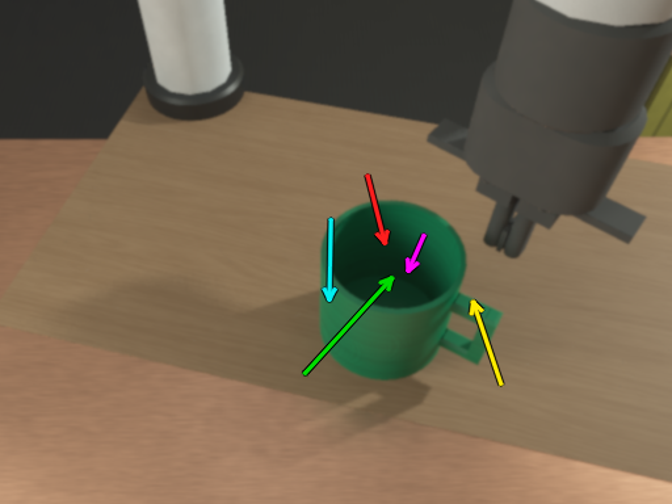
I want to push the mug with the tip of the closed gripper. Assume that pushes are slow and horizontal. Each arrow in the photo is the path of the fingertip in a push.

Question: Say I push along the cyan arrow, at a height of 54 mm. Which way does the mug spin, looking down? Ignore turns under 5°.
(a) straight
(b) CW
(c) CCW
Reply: c

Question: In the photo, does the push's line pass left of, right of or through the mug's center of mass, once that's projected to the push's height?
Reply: Left of it

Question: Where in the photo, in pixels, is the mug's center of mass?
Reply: [393, 302]

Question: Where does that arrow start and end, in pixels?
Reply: From [330, 219] to [329, 299]
